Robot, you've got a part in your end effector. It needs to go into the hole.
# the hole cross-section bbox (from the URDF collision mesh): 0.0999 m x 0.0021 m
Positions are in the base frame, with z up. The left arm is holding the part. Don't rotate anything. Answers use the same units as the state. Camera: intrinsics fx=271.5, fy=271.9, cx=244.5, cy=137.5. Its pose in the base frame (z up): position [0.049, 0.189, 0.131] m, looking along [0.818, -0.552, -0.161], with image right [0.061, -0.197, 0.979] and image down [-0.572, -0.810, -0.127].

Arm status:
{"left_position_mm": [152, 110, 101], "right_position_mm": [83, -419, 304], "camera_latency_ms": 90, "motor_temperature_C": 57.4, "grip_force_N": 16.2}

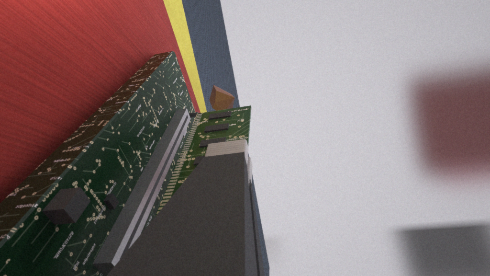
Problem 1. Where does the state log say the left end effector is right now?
[152, 110, 101]
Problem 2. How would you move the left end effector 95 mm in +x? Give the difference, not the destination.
[95, 0, 0]
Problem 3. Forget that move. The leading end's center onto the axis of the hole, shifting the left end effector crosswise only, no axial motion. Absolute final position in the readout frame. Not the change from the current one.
[152, 110, 101]
